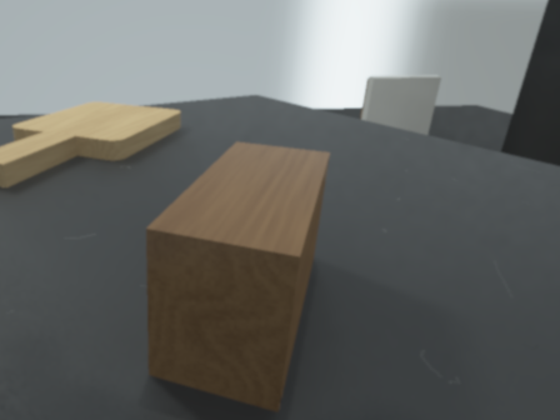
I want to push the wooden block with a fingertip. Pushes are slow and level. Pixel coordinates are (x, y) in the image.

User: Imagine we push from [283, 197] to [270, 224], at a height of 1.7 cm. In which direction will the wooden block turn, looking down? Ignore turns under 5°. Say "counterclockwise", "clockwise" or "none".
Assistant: none
